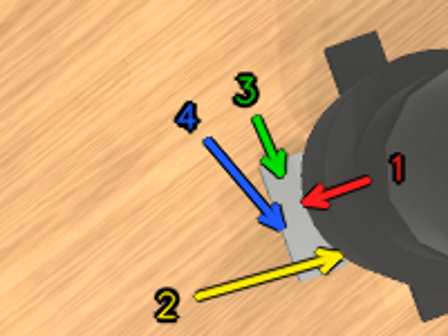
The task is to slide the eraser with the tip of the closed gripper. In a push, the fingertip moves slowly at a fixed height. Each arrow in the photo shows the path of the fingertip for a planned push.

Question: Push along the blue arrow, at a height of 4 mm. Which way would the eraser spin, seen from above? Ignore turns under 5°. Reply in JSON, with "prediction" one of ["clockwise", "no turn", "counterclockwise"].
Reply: {"prediction": "no turn"}
